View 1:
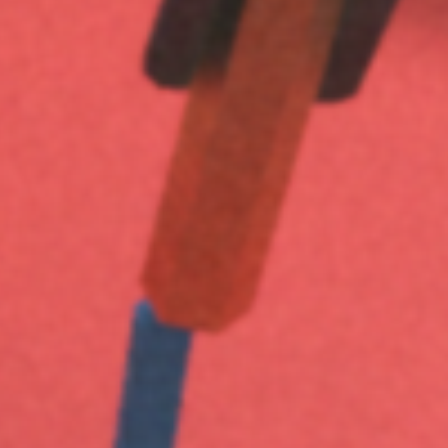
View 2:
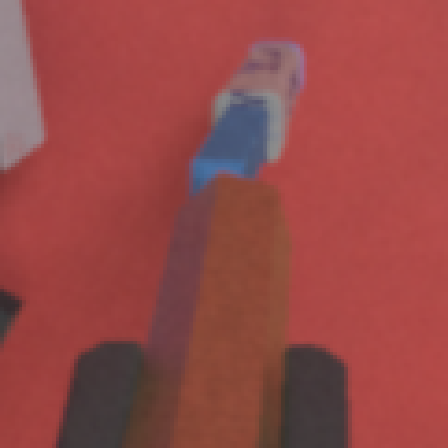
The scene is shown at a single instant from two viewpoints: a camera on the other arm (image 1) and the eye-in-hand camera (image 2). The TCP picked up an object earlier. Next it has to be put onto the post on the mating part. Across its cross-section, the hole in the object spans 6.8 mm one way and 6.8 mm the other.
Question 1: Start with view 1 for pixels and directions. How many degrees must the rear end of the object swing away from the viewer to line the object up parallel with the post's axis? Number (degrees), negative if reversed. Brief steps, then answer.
If it were straight, the object would be seen about 64° from end-on
It's seen about 50° from end-on
Its rear end leans 64 - 50 = 14° toward the viewer, so its leading end points away from the viewer
Answer: 14
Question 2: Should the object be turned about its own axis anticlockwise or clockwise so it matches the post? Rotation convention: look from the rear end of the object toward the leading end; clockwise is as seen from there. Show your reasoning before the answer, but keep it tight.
Across its leading end, its midline runs from (148, 303) to (239, 292)
Matched to the post, that would run from (145, 295) to (243, 300)
So it's rolled about 14° anticlockwise
Answer: clockwise
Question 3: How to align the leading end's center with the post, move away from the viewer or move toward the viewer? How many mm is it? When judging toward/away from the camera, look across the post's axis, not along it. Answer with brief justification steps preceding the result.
View 1: leading end at (194, 297), post at (165, 305)
View 2: leading end at (234, 224), post at (215, 192)
Let g be the gap along the axis, d the offset away from view 1's camera, and s the offset to the right in view 1
s ≈ 3.2 mm
In view 1 it looks 1.4 mm out along the axis: 0.89 g + 0.45 d = 1.4
In view 2 it looks 2.1 mm out along the axis: 0.21 g - 0.96 d - 0.18 s = 2.1
Solving: g = 2.7 mm, d = -2.2 mm
Answer: away, 2.2 mm
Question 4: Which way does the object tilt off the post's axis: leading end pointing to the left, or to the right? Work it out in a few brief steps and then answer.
Leading end at (194, 297)
30 mm back along its center line: (252, 90)
If it were straight, that would be at (233, 55)
The difference has a component of 23.4 px to the right
At about 9.21 px/mm, that's 23.4 / 9.21 = 2.5 mm
Its rear end leans asin(2.5 / 30) = 5° that way, so its leading end points to the left
Answer: left
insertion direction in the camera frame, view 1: [-0.15, 0.92, 0.35]
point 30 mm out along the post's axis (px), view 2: (184, 257)
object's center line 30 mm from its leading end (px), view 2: (212, 386)
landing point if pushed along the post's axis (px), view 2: (236, 219)
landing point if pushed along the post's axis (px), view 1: (191, 318)
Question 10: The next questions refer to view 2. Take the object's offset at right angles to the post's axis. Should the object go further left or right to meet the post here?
left
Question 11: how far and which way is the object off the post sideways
2.5 mm right
